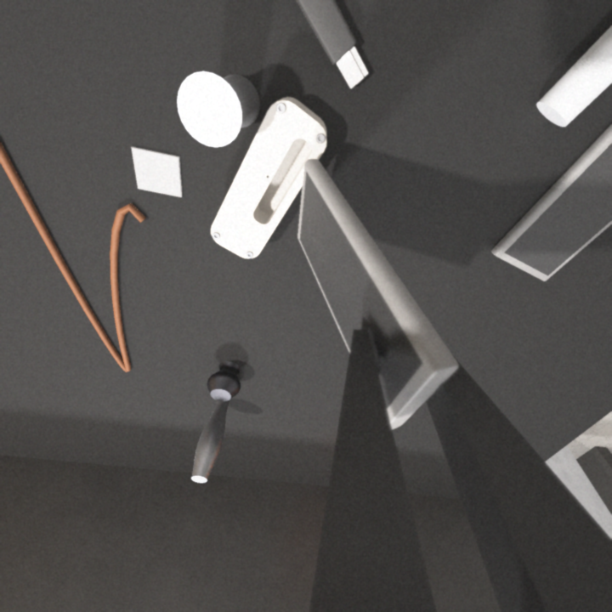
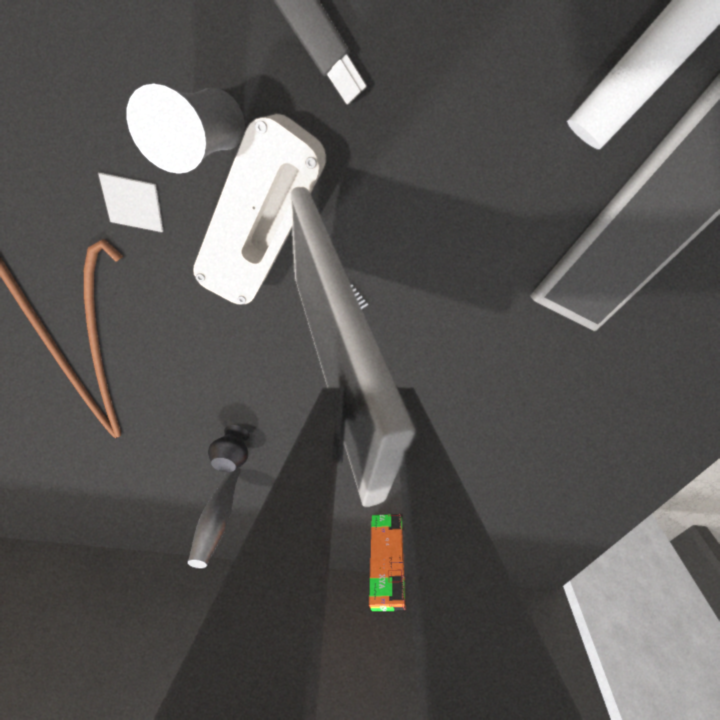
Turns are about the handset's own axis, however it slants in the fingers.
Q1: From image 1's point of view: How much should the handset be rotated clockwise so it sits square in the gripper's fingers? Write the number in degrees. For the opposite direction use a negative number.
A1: -7
